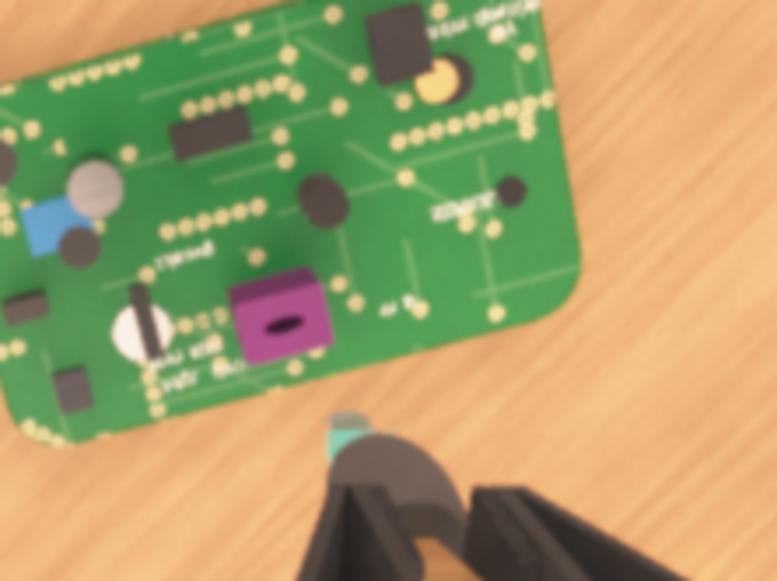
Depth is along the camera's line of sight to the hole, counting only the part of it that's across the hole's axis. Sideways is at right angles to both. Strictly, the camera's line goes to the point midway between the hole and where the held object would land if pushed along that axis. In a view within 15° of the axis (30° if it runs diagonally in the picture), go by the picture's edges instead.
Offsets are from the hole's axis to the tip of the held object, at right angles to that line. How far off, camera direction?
5 mm too far from the camera.
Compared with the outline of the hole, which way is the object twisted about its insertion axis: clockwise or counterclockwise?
It's twisted clockwise.
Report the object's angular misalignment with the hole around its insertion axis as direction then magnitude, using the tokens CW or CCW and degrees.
CW 17
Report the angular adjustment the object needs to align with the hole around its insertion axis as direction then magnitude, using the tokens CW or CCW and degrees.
CCW 17
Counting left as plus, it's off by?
-2 mm
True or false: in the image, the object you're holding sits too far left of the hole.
False
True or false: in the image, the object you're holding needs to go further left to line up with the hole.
True
